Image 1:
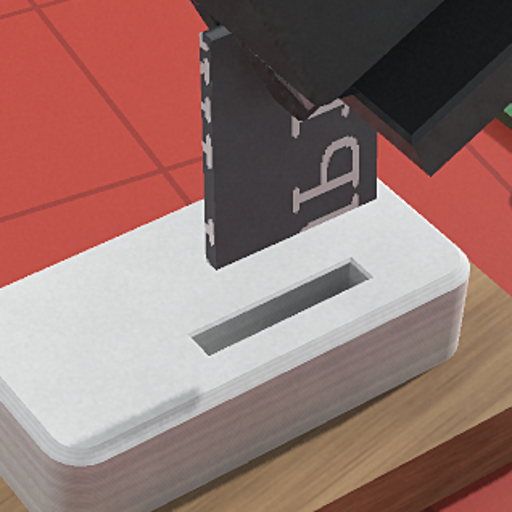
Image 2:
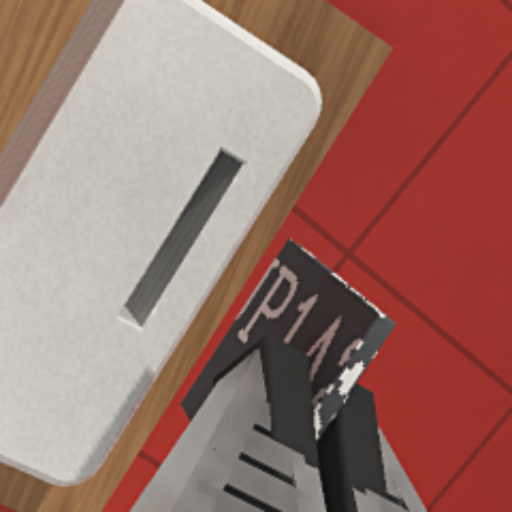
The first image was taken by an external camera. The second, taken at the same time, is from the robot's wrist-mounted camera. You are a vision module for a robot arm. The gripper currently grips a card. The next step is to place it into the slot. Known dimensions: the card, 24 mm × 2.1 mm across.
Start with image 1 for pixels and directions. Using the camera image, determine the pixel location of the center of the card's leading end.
[292, 231]
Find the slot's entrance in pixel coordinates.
[281, 305]
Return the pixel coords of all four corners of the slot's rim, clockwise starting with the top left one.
[190, 335], [350, 259], [369, 276], [208, 353]
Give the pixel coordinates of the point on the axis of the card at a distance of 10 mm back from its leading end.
[292, 162]
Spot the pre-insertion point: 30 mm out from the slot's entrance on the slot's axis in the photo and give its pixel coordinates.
[299, 122]
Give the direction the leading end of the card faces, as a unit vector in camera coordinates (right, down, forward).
[0.07, 0.87, 0.48]
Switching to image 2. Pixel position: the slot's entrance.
[181, 240]
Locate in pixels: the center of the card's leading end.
[240, 325]
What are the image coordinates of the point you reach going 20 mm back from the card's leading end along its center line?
[285, 380]
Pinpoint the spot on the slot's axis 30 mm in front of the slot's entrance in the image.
[262, 318]
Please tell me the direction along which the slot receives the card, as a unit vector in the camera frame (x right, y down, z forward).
[-0.30, -0.31, 0.90]
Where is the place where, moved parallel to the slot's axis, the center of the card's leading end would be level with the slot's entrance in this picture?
[194, 278]
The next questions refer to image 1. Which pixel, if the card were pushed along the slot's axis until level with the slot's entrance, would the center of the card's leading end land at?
[281, 338]
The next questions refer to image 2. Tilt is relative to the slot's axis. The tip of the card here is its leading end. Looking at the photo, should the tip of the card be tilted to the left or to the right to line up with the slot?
To the left.
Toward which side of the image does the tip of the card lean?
Right
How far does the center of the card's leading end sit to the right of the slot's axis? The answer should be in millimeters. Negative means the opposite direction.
2
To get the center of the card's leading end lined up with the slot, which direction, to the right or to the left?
left
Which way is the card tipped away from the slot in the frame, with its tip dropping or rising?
dropping
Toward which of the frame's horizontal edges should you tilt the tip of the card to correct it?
Toward the top edge
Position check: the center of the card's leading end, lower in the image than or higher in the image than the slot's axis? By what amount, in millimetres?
5 mm lower
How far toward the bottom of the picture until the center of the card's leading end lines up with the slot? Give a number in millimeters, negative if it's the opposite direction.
-5
